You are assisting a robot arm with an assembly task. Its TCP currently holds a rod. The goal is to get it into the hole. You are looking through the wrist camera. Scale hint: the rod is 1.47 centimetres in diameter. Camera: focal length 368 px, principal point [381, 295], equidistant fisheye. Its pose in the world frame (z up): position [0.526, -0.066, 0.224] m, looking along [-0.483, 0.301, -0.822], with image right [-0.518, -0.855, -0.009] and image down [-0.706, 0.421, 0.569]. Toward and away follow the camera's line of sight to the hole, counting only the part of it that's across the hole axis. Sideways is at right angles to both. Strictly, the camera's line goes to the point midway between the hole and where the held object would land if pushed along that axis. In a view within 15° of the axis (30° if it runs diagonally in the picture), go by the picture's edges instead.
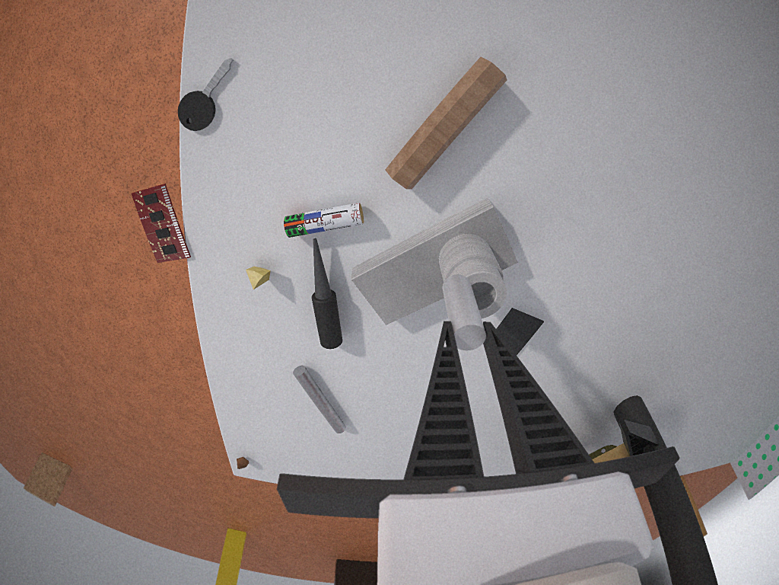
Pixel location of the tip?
[456, 286]
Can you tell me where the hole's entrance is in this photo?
[479, 297]
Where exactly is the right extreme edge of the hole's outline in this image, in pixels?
[495, 291]
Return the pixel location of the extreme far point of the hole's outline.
[483, 309]
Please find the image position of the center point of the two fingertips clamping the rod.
[466, 327]
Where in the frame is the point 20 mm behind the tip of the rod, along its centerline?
[462, 310]
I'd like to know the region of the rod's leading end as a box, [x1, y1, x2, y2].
[442, 274, 470, 298]
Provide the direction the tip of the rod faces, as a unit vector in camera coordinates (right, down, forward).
[0.03, -0.57, 0.82]
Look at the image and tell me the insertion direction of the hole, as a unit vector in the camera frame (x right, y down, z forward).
[0.01, -0.57, 0.82]
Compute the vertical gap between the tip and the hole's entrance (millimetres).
7
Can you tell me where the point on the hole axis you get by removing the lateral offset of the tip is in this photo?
[482, 304]
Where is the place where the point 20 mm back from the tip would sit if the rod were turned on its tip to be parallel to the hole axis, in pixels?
[463, 310]
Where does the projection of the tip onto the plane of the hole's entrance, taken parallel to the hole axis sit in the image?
[454, 279]
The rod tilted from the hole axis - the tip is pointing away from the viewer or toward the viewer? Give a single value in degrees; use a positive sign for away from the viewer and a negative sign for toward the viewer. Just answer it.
0.4
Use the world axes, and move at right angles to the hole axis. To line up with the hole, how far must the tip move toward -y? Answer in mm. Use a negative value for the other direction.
8
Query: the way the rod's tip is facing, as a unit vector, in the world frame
[-0.01, -0.02, -1.00]
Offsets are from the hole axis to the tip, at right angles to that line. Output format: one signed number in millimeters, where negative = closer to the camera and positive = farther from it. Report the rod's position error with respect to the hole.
-17
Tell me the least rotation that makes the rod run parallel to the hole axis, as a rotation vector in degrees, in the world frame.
[1, -1, 0]
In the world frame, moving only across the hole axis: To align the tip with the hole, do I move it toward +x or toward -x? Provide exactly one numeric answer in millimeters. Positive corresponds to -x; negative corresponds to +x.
18
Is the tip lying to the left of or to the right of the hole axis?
Left
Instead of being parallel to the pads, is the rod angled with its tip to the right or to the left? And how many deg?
1.1 degrees right
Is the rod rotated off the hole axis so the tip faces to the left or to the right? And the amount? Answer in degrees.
1.0 degrees right
